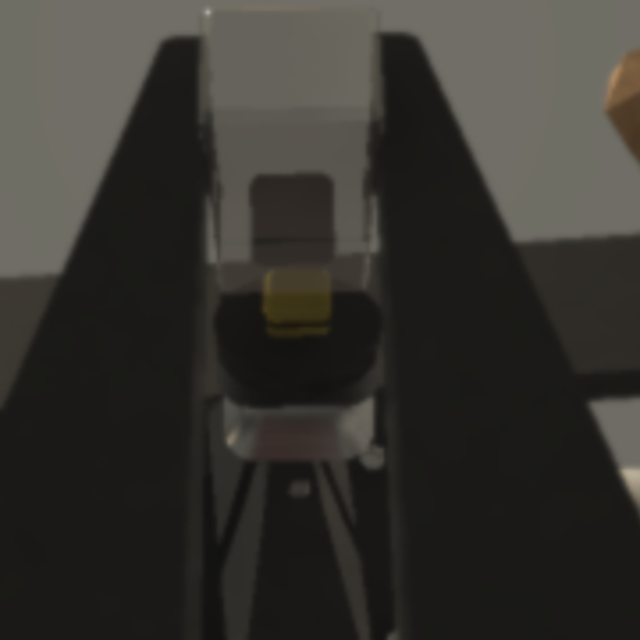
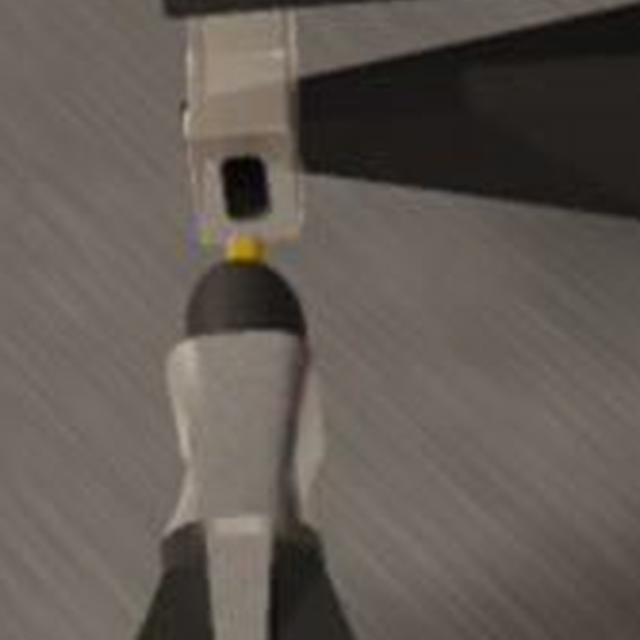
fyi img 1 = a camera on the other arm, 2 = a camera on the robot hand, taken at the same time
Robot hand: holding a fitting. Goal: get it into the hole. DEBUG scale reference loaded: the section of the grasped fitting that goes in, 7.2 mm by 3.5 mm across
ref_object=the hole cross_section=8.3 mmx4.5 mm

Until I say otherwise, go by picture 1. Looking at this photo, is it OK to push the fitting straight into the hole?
Yes. It's lined up and straight, so slide it straight in.
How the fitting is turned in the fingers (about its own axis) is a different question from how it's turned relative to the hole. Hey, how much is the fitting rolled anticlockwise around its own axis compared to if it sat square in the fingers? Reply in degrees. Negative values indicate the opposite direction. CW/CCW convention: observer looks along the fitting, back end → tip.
6
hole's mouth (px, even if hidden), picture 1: [292, 242]
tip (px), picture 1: [297, 282]
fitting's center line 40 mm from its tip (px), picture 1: [298, 401]
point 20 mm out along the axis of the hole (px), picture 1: [293, 315]
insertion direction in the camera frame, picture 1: [0.00, -0.53, -0.85]
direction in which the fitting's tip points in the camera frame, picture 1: [0.00, -0.52, -0.85]
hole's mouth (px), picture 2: [245, 189]
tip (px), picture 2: [246, 257]
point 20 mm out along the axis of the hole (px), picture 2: [246, 318]
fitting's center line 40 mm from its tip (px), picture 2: [247, 560]
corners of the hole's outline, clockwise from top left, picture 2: [220, 159], [263, 156], [270, 218], [229, 221]
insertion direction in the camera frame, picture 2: [0.00, -0.81, 0.59]
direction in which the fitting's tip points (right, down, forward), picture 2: [0.00, -0.81, 0.59]
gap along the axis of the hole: 10 mm
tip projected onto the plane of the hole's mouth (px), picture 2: [246, 192]
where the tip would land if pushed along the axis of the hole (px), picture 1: [297, 243]
